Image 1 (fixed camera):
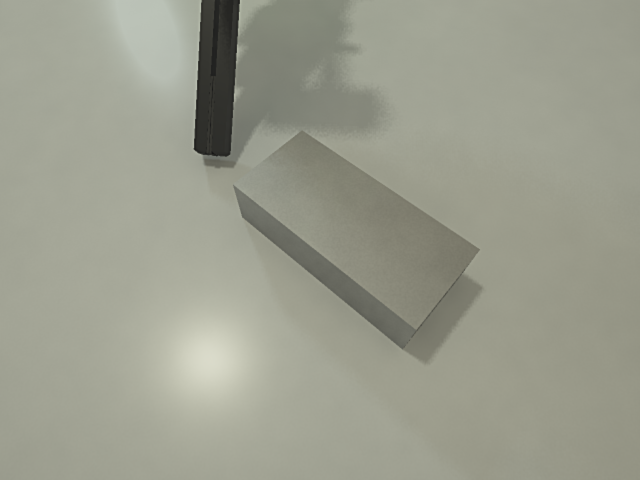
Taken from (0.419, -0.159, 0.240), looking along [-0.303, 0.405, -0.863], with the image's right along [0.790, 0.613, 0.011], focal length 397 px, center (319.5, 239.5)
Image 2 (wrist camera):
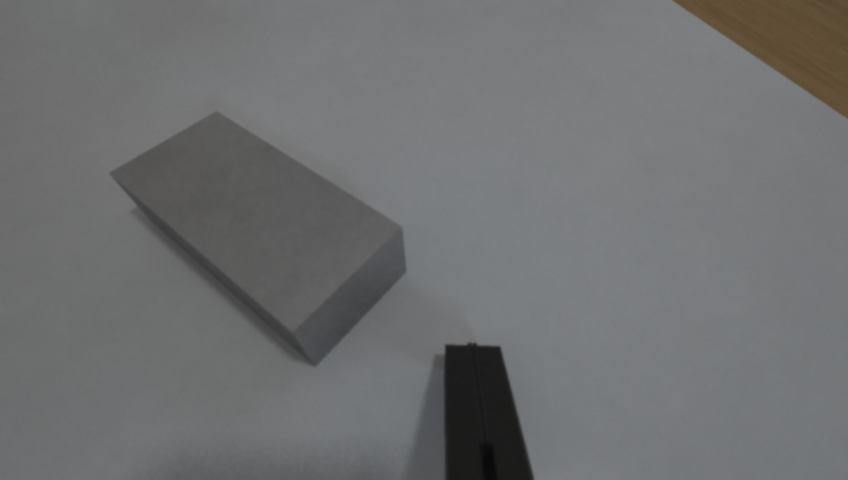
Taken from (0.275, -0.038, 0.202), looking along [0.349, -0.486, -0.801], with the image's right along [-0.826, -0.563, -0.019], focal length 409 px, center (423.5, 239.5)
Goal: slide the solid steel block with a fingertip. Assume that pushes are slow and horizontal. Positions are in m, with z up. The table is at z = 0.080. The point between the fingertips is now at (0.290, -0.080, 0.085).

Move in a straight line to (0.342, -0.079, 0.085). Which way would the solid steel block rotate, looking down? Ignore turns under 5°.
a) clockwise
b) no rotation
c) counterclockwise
b

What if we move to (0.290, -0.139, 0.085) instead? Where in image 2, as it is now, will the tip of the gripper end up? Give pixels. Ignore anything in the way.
(553, 227)

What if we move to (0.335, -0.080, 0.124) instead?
(330, 207)

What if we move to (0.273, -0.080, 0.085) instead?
(524, 392)

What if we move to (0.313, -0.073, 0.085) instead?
(391, 337)
